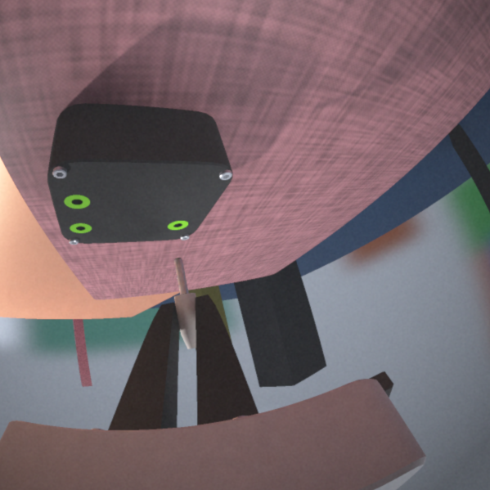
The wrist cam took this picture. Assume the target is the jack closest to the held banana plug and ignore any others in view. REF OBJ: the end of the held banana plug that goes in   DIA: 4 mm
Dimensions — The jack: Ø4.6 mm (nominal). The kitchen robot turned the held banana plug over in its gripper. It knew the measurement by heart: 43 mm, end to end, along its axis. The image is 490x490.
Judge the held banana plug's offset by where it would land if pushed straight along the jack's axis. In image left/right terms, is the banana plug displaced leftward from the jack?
Yes
